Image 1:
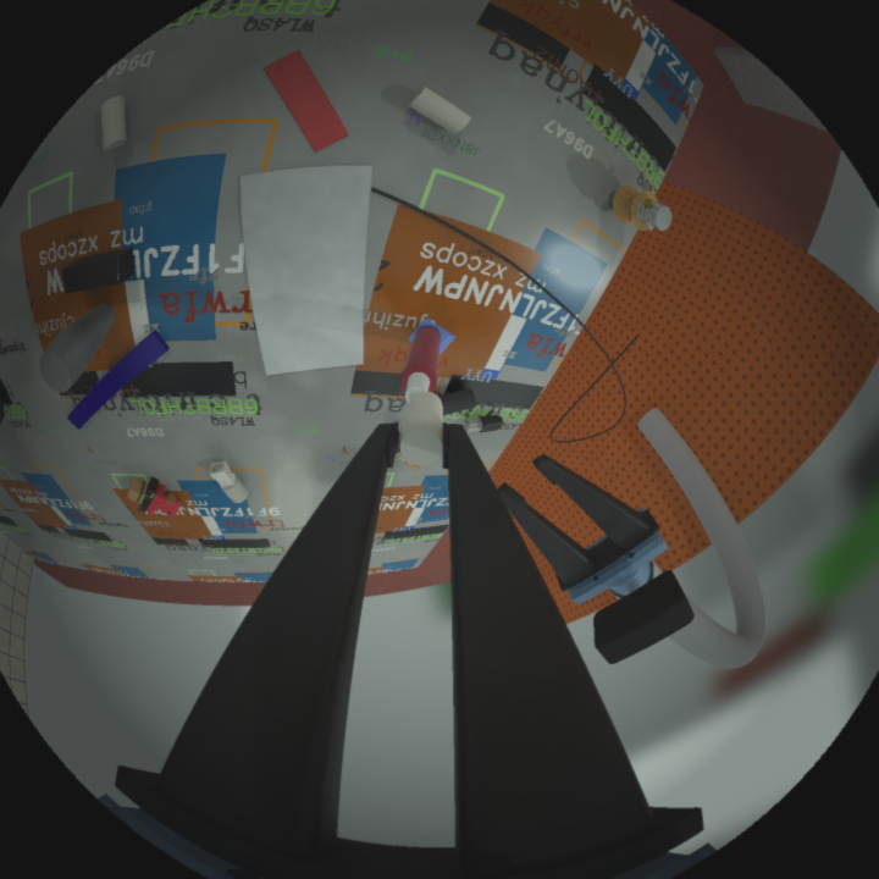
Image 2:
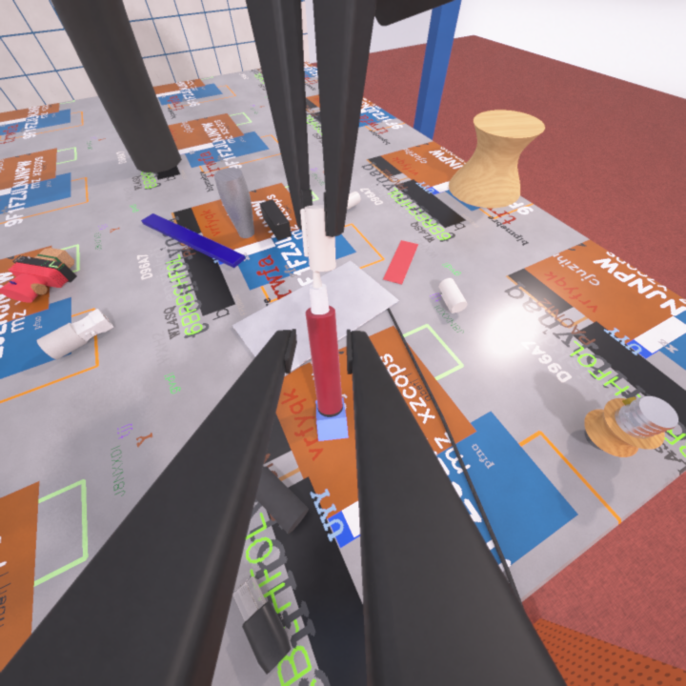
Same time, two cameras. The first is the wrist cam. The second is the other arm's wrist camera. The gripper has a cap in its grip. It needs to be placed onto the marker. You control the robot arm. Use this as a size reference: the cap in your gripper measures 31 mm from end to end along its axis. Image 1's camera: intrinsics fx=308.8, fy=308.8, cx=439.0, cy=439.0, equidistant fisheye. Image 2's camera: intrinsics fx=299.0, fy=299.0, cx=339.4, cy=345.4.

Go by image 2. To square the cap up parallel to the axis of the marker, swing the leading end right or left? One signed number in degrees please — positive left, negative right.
-2.1
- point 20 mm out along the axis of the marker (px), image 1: (408, 432)
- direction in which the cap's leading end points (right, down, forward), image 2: [0.02, 0.85, 0.53]
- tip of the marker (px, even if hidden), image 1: (413, 406)
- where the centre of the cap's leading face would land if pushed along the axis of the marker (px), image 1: (425, 405)
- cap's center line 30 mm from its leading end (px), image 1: (421, 446)
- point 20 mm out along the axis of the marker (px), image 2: (312, 232)

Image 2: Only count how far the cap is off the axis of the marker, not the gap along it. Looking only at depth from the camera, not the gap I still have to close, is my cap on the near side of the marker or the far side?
It's on the near side.

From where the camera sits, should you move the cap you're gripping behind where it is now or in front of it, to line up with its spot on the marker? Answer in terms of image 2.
Behind
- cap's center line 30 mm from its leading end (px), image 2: (319, 209)
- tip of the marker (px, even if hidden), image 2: (315, 268)
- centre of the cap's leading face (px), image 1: (425, 406)

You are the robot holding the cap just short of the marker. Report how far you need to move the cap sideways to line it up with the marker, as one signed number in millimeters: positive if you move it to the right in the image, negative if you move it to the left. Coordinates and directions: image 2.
-4 mm
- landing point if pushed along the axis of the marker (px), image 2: (322, 270)
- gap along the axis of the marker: 1 mm
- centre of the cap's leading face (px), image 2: (322, 267)
